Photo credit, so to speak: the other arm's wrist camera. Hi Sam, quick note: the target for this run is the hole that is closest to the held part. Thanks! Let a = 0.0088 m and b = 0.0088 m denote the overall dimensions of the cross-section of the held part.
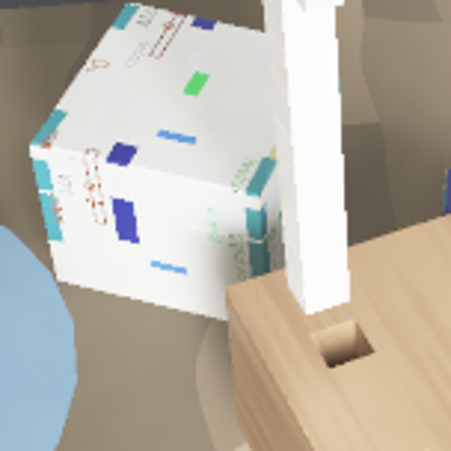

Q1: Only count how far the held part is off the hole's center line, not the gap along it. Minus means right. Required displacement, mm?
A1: -4.1 mm

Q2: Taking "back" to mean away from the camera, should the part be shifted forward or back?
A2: forward

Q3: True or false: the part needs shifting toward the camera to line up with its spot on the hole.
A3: True

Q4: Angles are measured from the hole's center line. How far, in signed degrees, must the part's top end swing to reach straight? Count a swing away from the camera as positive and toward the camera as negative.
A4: -2°

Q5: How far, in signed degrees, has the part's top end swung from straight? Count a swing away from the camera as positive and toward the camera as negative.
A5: +2°

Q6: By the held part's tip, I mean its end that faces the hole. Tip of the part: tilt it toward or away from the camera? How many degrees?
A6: Away, 2°
